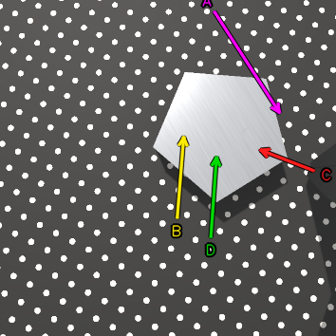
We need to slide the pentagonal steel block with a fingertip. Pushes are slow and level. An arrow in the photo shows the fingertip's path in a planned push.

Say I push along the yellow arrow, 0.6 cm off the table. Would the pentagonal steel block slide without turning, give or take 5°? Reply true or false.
false
